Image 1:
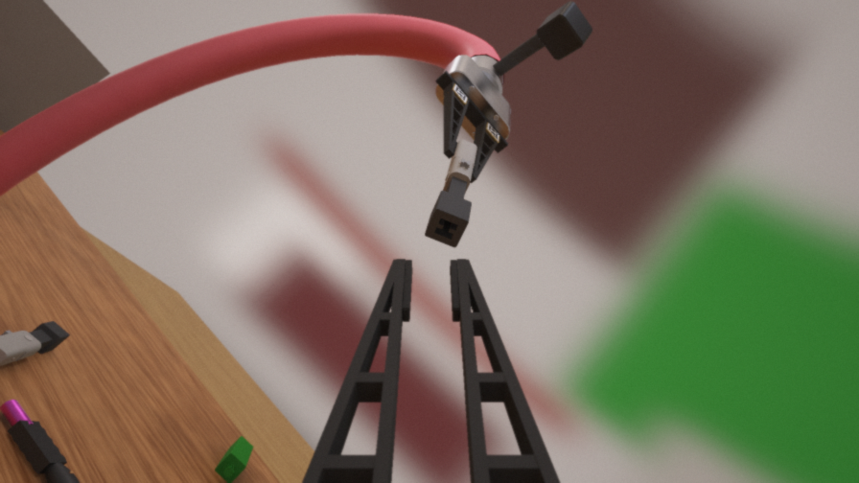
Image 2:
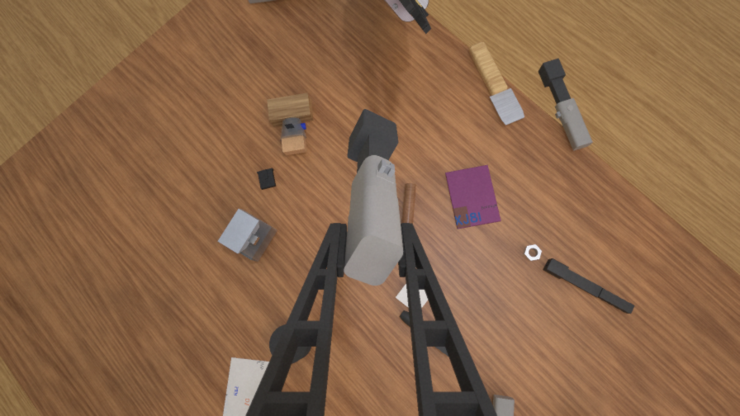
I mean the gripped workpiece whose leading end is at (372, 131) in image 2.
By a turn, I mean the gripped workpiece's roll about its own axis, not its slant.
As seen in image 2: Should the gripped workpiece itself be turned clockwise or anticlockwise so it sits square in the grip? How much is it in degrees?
anticlockwise, 26°
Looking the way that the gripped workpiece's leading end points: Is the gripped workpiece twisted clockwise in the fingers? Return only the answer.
yes
